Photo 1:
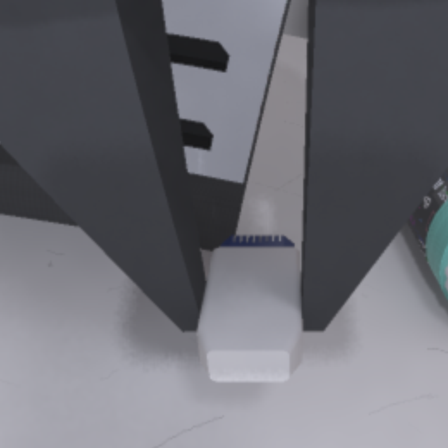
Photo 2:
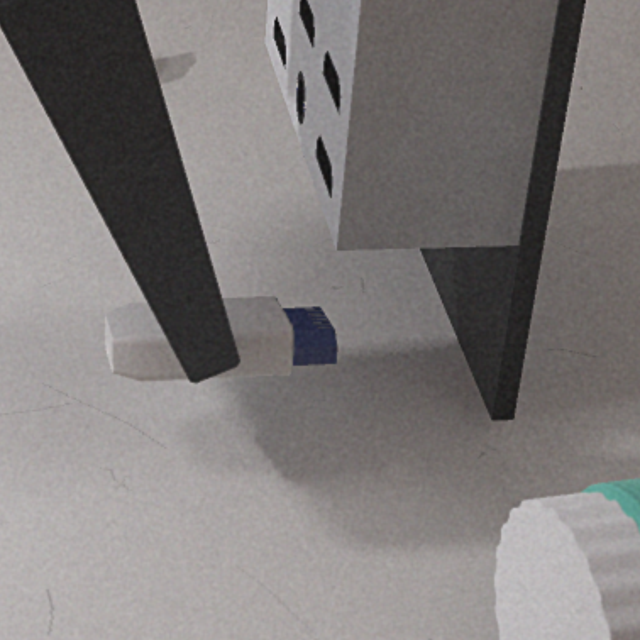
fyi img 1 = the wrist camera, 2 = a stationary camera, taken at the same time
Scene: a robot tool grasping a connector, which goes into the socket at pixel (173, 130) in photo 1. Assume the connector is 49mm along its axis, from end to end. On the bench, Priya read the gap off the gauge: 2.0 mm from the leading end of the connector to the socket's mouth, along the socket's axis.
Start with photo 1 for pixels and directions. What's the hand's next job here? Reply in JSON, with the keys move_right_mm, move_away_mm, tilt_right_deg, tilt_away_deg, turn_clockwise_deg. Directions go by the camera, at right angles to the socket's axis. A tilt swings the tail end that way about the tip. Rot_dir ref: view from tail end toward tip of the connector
{"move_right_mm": -30.6, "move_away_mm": -24.6, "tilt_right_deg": -2, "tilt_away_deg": 0, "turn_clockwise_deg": 13}
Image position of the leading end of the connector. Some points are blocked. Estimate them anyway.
[257, 245]
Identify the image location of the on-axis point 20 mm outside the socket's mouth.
[156, 159]
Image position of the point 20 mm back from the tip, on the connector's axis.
[254, 286]
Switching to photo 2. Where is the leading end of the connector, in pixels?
[327, 332]
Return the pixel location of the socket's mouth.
[324, 163]
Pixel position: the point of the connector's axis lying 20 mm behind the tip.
[239, 336]
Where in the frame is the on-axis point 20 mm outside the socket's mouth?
[237, 165]
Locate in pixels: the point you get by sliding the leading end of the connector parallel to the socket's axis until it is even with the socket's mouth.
[336, 331]
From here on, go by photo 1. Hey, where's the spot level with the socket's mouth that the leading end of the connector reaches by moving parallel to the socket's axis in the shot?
[258, 242]
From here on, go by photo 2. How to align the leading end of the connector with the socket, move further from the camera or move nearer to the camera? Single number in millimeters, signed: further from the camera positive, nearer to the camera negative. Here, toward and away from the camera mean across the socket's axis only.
9.1
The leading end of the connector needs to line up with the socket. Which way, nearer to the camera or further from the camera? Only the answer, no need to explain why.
further
